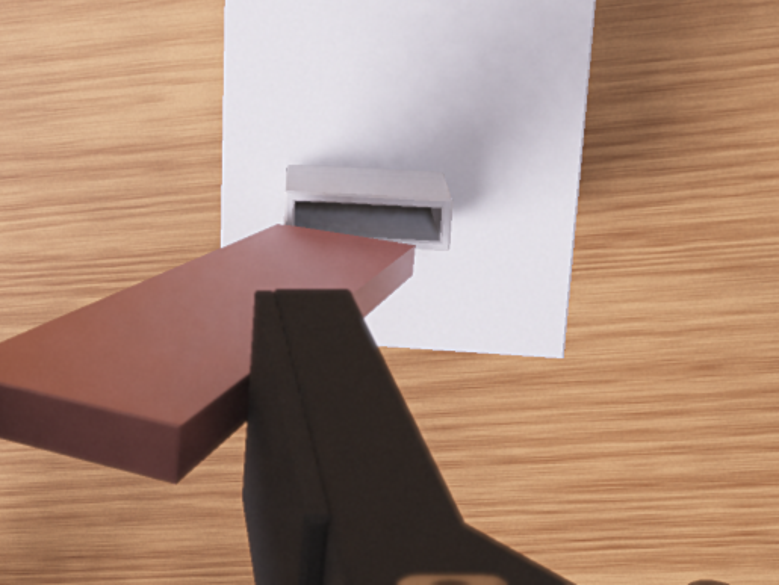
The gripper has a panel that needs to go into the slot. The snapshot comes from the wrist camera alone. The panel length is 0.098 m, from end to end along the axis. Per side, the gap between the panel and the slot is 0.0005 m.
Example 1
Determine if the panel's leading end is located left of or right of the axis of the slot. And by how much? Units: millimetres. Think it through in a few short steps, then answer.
Tip at (343, 248), slot at (367, 221)
Gap along the axis ≈ 3.7 mm
Pushed straight in, it lands at (343, 240)
Its miss has a component of 25.3 px left
Scale that way ≈ 6.26 px/mm
Offset = 25.3 / 6.26 = 4.0 mm
So: left, 4.0 mm

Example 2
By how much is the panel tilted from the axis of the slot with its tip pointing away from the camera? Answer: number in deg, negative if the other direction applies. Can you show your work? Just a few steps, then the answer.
Tip at (343, 248)
50 mm back along its center line: (241, 309)
If it were straight, that would be at (354, 410)
The difference has a component of 93.9 px toward the camera
At about 7.76 px/mm, that's 93.9 / 7.76 = 12.1 mm
Its tail end leans asin(12.1 / 50) = 14° that way, so its tip points away from the camera
So: 14

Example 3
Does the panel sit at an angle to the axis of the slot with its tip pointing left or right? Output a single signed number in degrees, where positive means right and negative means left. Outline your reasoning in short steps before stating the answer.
Tip at (343, 248)
50 mm back along its center line: (241, 309)
If it were straight, that would be at (354, 410)
The difference has a component of 103.3 px left
At about 8.45 px/mm, that's 103.3 / 8.45 = 12.2 mm
Its tail end leans asin(12.2 / 50) = 14° that way, so its tip points right
So: 14

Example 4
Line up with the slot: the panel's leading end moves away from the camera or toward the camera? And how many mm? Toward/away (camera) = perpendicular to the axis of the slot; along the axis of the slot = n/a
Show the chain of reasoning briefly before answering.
Tip at (343, 248), slot at (367, 221)
Gap along the axis ≈ 3.7 mm
Pushed straight in, it lands at (343, 240)
Its miss has a component of 16.8 px away from the camera
Scale that way ≈ 5.82 px/mm
Offset = 16.8 / 5.82 = 2.9 mm
So: toward, 2.9 mm

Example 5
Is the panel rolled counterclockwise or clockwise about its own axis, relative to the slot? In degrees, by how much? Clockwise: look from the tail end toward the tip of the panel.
clockwise, 2°

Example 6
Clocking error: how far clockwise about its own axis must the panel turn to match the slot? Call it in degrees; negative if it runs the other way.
-2
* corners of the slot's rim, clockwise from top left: (294, 201), (442, 208), (440, 242), (293, 234)
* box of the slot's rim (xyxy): [293, 201, 442, 242]
